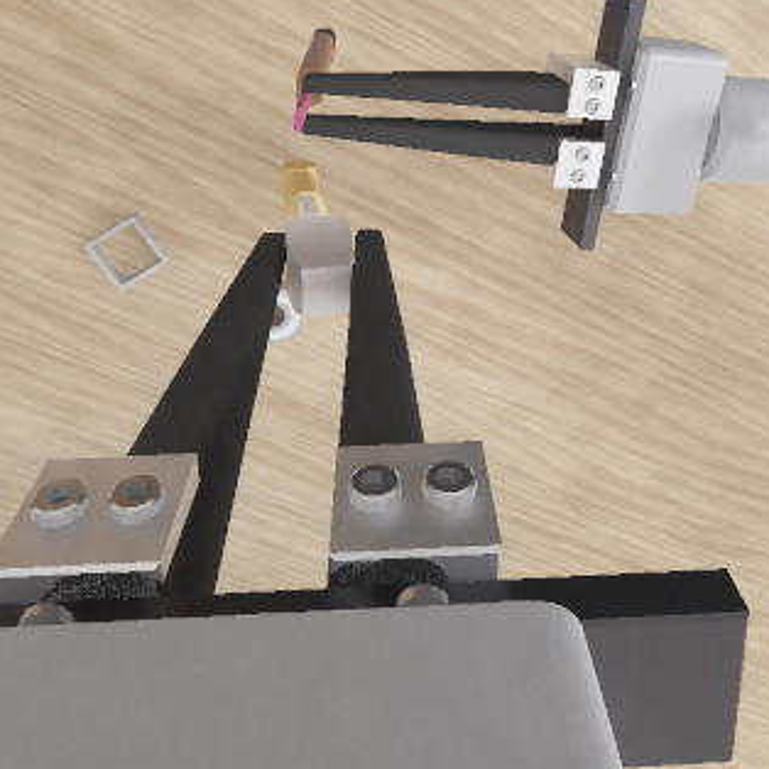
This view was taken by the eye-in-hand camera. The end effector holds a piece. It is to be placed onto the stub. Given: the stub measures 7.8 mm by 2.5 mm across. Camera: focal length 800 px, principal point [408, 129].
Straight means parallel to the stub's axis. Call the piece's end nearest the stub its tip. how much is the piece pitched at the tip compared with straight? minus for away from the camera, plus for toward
-7°
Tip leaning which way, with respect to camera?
Away from the camera.
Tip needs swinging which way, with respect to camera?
Toward the camera.
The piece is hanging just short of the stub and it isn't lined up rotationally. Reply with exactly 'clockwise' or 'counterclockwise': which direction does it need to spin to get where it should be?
clockwise
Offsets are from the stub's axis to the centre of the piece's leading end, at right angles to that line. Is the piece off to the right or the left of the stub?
It's off to the right.
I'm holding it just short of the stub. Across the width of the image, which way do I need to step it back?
To the left.
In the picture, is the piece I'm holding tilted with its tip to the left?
Yes
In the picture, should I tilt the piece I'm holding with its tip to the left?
No
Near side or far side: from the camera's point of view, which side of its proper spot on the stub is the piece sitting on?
Far side
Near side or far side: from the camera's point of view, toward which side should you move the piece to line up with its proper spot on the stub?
Near side
